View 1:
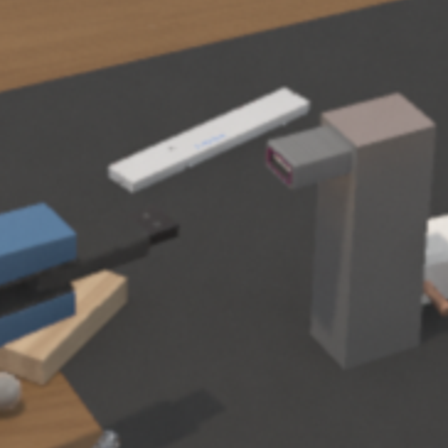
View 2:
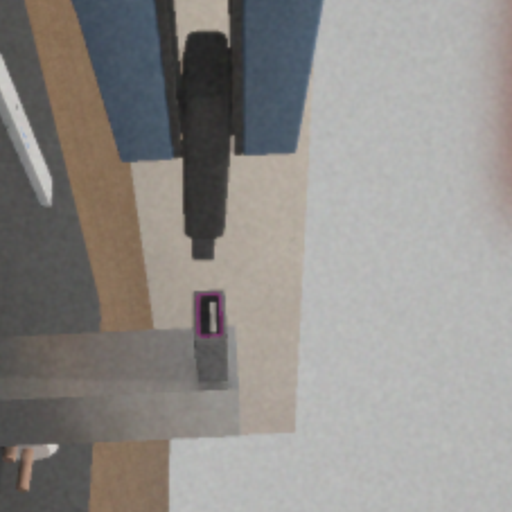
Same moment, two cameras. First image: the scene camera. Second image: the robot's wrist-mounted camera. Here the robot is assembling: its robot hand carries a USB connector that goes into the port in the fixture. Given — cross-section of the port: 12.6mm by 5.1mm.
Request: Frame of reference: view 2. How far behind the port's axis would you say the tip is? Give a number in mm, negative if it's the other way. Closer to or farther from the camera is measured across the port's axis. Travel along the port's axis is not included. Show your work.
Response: View 2: tip at (202, 236), port at (209, 314)
View 1: tip at (166, 220), port at (279, 165)
Let g be the gap along the axis, d the offset away from view 2's camera, and s the offset to the right in view 2
s ≈ -0.2 mm
In view 2 it looks 16.5 mm out along the axis: 0.58 g + 0.81 d = 16.5
In view 1 it looks 35.9 mm out along the axis: 0.9 g + 0.36 d - 0.25 s = 35.9
Solving: g = 44.4 mm, d = -11.4 mm
=> -11.4
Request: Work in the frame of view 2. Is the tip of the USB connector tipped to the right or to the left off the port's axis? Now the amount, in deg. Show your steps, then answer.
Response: Tip at (202, 236)
30 mm back along its center line: (205, 145)
If it were straight, that would be at (194, 125)
The difference has a component of 9.1 px to the right
At about 5.64 px/mm, that's 9.1 / 5.64 = 1.6 mm
Its back end leans asin(1.6 / 30) = 3° that way, so its tip points to the left
=> 3° left
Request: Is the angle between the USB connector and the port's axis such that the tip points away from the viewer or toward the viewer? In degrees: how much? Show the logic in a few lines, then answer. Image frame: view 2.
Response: Tip at (202, 236)
30 mm back along its center line: (205, 145)
If it were straight, that would be at (194, 125)
The difference has a component of 19.1 px toward the viewer
At about 3.81 px/mm, that's 19.1 / 3.81 = 5.0 mm
Its back end leans asin(5.0 / 30) = 10° that way, so its tip points away from the viewer
=> 10° away
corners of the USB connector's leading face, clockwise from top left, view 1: (155, 204), (179, 224), (178, 237), (154, 217)
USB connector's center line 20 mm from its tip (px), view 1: (111, 240)
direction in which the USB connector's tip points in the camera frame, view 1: [0.78, -0.22, 0.58]
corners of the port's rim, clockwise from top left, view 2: (199, 296), (218, 295), (220, 334), (200, 335)
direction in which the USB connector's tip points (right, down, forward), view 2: [0.01, 0.45, 0.89]
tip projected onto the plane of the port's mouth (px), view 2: (211, 351)
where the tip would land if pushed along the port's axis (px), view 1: (298, 183)
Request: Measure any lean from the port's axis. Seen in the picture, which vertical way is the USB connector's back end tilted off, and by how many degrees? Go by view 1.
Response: Down, 3°
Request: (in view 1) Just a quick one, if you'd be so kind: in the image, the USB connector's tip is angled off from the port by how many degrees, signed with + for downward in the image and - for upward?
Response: -3°
